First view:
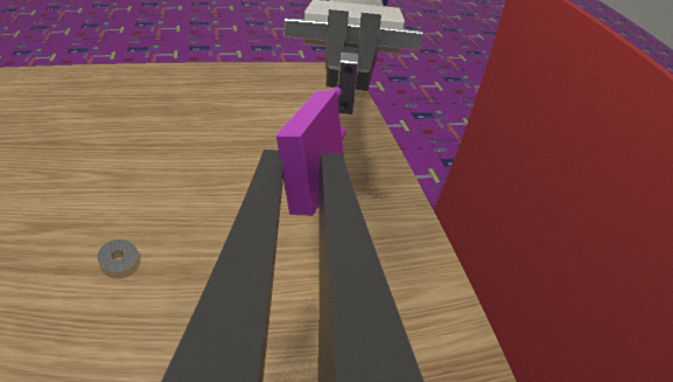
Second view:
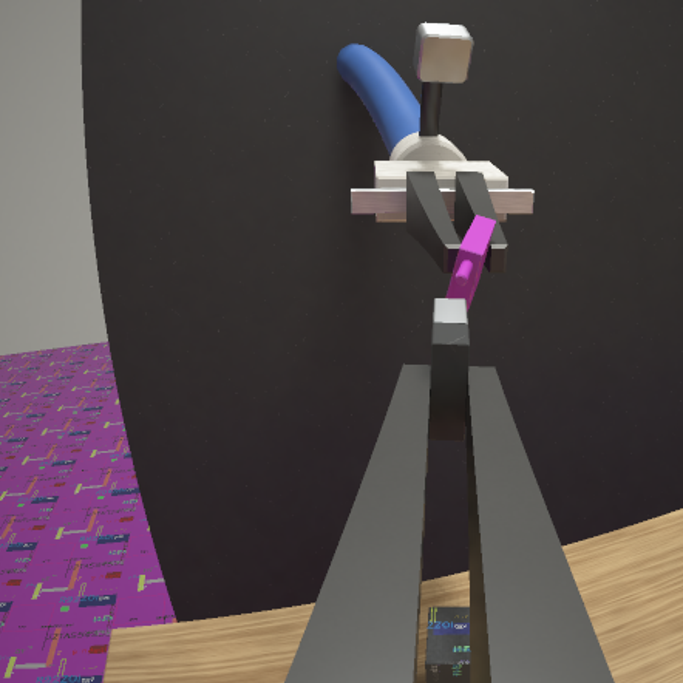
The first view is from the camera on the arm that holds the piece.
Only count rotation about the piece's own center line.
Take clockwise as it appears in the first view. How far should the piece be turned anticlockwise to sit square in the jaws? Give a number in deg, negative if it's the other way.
-12
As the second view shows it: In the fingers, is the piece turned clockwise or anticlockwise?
clockwise
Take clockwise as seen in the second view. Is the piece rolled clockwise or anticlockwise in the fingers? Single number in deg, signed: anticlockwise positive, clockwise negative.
-12
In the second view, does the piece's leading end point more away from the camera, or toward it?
toward
